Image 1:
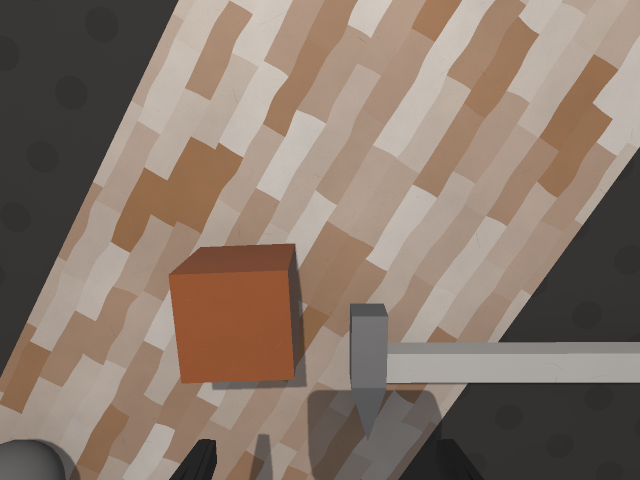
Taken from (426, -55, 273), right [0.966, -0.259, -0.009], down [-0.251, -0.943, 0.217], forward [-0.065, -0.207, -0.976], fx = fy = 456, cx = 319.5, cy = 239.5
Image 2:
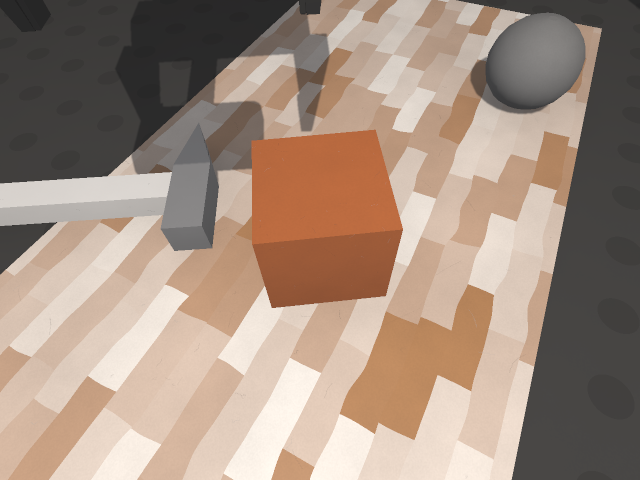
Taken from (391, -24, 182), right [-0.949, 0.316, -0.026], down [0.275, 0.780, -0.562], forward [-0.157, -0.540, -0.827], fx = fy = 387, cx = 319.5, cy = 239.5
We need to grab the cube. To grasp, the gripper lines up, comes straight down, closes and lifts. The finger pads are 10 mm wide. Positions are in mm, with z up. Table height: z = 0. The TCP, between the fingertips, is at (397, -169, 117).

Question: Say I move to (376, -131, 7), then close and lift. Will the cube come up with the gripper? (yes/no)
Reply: no

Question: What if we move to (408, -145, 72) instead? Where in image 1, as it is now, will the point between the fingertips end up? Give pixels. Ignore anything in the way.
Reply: (336, 336)
